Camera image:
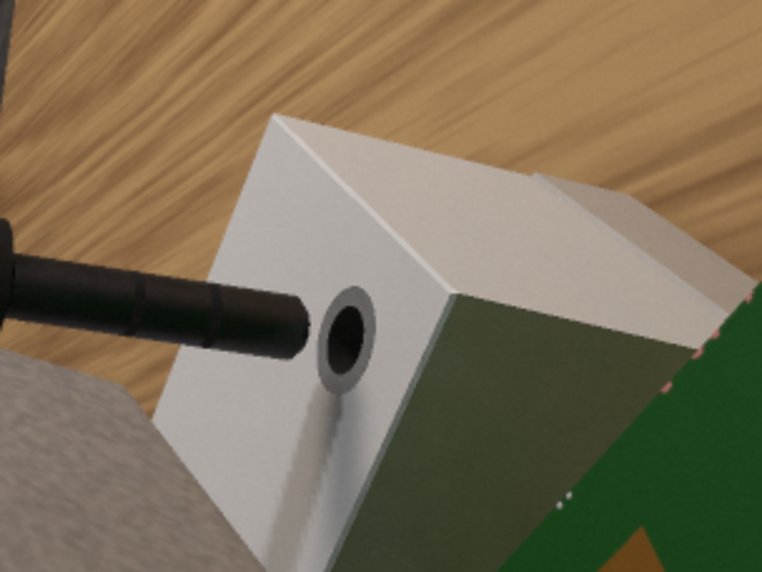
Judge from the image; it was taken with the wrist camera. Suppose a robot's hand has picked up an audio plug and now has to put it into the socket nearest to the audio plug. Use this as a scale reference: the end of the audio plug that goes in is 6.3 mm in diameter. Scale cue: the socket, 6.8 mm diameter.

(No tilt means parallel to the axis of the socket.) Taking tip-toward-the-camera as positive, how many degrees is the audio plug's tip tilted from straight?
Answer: 3 degrees
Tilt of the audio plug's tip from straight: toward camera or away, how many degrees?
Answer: Toward, 3°
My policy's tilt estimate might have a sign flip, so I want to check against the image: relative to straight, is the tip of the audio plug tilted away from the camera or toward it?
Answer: The tip is tilted toward the camera.
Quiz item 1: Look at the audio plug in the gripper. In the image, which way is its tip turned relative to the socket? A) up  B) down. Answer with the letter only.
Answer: A
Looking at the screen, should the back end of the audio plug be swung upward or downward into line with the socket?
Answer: upward
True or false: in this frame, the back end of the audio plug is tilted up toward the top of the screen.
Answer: False
